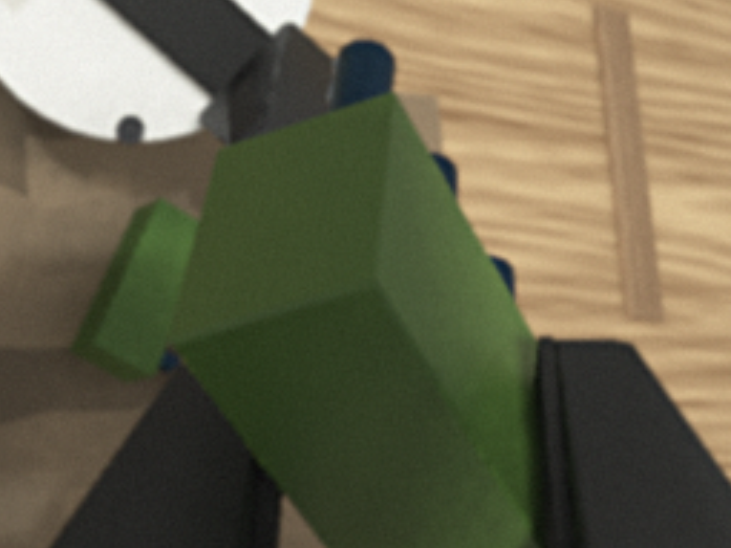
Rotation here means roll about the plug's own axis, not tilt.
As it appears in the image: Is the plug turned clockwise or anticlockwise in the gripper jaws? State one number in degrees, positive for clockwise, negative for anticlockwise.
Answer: -25
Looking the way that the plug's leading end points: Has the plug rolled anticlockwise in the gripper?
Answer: yes
